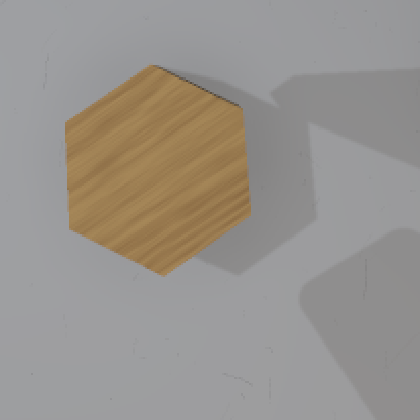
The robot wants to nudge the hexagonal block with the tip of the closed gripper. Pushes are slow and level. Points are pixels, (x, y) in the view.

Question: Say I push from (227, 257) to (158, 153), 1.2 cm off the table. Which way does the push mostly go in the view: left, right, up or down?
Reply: up

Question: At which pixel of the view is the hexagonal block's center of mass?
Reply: (161, 161)

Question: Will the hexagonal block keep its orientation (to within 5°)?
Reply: Yes
